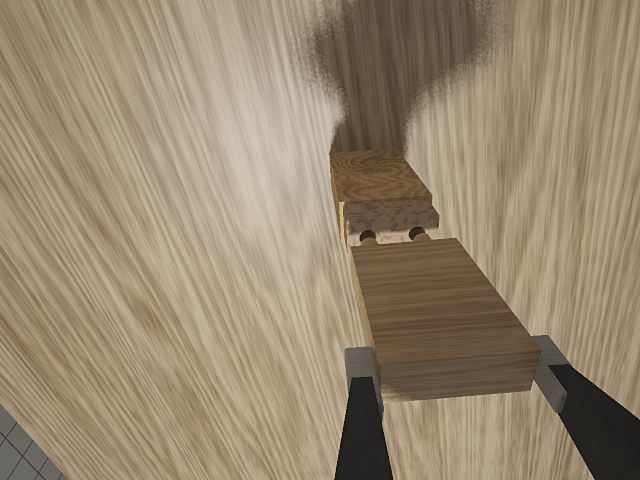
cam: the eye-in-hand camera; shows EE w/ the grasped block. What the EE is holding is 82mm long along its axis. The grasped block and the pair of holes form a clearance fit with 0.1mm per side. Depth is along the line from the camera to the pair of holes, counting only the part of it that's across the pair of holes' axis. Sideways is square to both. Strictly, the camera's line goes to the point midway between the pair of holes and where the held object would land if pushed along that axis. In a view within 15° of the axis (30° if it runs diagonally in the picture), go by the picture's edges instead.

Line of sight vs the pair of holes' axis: 31°
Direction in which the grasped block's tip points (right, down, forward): [-0.04, -0.47, 0.88]
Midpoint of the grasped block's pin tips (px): [395, 242]
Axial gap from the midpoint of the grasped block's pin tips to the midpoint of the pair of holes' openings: 13.1 mm
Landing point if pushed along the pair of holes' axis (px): [389, 229]
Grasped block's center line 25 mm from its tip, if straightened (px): [407, 271]

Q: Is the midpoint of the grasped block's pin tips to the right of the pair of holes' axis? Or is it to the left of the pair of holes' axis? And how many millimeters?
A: 0.0 mm

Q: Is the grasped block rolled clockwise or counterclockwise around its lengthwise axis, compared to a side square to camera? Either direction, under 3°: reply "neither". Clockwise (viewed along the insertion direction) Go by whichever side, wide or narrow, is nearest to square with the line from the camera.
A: Clockwise

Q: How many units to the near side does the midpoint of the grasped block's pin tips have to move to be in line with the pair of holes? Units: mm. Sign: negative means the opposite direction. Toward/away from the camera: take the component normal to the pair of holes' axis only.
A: -4.1

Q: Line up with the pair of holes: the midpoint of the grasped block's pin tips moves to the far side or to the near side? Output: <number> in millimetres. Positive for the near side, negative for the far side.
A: -4.1

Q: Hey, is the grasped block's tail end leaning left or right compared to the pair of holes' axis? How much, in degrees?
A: 1° right
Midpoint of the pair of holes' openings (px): [392, 235]
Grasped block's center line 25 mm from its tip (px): [408, 271]
